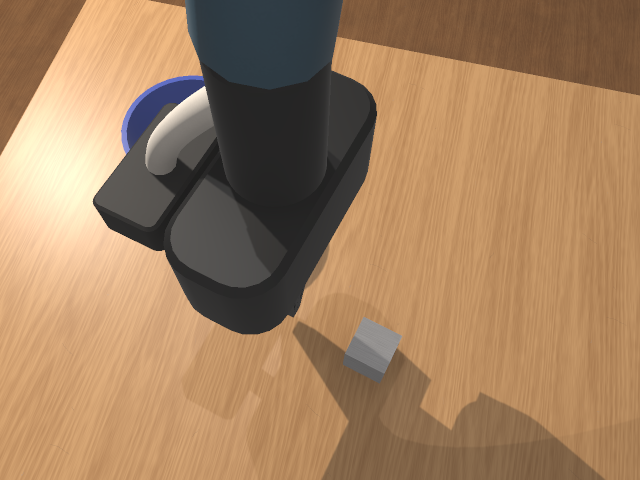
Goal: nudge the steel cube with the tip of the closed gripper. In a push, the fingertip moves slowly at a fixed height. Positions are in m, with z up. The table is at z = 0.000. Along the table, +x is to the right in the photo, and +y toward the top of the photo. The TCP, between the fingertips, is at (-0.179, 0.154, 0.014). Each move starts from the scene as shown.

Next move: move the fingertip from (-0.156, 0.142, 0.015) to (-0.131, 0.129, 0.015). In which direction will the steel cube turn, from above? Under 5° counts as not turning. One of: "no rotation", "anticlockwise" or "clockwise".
no rotation

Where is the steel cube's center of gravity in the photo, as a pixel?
(371, 350)

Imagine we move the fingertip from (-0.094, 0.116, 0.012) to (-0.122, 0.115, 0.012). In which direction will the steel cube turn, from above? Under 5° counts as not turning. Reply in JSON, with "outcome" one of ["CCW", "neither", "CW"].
{"outcome": "CW"}

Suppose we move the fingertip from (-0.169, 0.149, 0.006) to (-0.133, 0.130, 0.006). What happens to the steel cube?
It slides along with almost no turn.

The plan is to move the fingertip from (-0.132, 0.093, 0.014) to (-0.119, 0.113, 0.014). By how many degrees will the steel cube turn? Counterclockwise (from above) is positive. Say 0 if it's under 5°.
18

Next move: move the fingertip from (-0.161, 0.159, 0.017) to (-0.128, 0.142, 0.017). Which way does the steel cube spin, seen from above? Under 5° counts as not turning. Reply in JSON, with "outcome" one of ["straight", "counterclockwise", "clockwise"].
{"outcome": "clockwise"}

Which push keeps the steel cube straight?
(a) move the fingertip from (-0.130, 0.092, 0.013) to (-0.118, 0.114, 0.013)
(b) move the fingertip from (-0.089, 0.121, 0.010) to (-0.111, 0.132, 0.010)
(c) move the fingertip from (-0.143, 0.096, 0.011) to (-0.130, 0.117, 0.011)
(c)
